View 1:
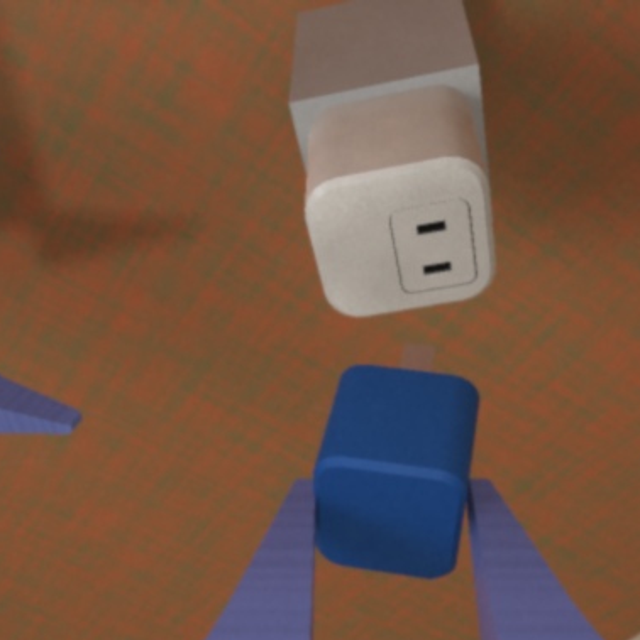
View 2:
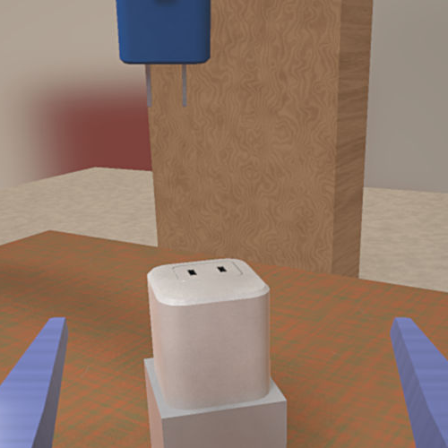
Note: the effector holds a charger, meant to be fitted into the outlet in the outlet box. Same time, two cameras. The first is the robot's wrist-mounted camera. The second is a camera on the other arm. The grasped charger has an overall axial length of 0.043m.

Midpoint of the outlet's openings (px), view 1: (434, 248)
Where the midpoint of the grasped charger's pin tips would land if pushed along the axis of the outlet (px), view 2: (177, 279)
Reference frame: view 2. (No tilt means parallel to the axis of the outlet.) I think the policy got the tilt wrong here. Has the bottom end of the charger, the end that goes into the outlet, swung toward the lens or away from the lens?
away
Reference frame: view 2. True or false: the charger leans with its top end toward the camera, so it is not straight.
True
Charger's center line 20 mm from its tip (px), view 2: (165, 46)
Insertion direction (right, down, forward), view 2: [0.05, 0.92, 0.38]
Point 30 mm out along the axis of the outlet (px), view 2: (203, 198)
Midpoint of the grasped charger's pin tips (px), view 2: (167, 105)
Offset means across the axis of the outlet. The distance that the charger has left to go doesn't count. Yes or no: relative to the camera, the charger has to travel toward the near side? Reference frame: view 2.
No
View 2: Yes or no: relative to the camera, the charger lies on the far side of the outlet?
No
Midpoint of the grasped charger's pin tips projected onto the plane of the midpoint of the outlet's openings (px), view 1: (403, 208)
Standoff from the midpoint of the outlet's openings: 66.8 mm
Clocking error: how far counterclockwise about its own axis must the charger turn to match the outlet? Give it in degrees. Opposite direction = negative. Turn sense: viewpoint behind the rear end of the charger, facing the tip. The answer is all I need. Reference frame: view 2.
12
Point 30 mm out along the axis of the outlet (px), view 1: (442, 313)
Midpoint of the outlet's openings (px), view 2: (206, 270)
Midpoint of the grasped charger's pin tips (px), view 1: (418, 369)
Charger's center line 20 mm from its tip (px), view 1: (404, 436)
